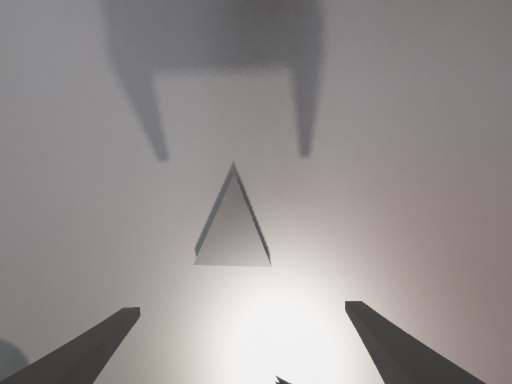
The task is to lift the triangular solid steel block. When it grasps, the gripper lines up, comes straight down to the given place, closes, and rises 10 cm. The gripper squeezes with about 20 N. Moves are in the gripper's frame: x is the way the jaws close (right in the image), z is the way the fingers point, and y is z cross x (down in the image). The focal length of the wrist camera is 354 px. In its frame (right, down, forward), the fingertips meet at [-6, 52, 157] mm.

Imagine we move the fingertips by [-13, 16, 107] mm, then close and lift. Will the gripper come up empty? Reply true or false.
true

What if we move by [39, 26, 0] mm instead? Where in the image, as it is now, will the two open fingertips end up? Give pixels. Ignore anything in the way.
[229, 365] and [433, 360]

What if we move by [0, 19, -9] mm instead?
[135, 364] and [351, 358]

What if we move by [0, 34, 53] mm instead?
[171, 332] and [323, 327]

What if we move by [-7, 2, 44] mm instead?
[154, 285] and [314, 281]

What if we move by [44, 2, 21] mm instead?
[240, 296] and [422, 291]

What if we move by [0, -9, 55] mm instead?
[170, 260] and [322, 256]

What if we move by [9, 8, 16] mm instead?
[169, 313] and [355, 308]

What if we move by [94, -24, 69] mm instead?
[322, 227] and [466, 222]
